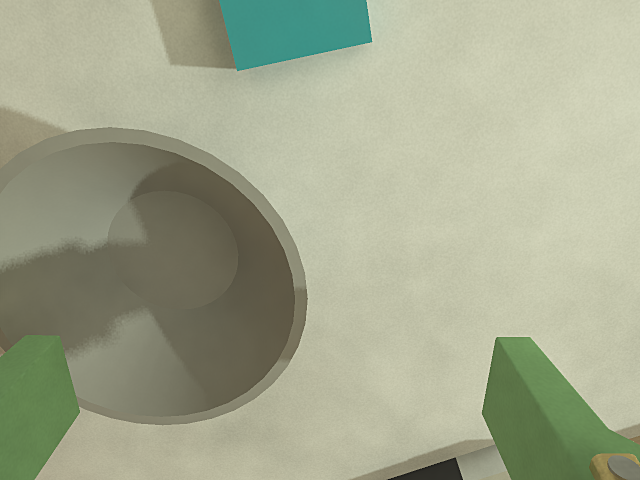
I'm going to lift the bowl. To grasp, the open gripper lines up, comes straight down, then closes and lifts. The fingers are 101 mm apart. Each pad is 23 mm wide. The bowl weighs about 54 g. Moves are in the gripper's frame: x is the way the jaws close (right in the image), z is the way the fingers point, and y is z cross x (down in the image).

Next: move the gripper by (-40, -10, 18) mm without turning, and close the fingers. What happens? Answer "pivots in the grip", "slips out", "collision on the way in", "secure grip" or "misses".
misses
